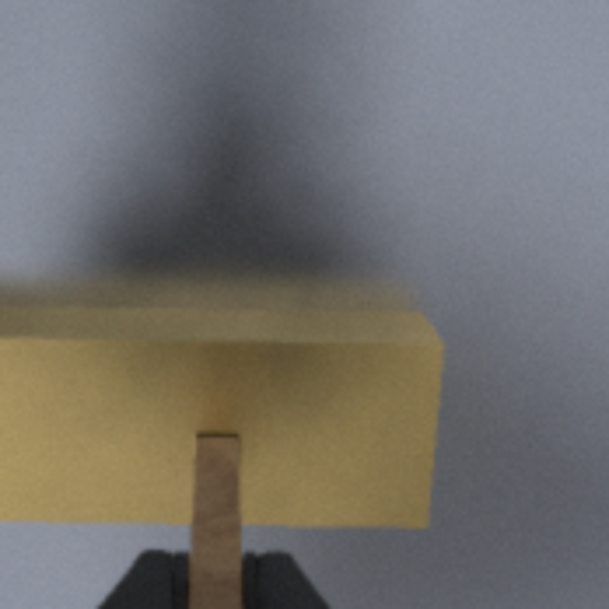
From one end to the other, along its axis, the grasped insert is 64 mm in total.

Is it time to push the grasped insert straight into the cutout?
Yes. It's lined up and straight, so push it straight in.
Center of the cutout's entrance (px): (216, 462)
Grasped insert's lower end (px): (216, 465)
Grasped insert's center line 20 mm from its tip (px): (216, 514)
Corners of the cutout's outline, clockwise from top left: (195, 433), (238, 434), (237, 491), (194, 490)
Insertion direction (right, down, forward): [0.01, -0.35, 0.94]
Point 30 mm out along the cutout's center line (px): (215, 539)
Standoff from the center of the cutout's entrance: 1.3 mm
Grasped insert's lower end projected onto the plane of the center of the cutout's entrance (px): (216, 462)
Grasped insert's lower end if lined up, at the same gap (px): (216, 465)
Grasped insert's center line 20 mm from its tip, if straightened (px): (216, 514)
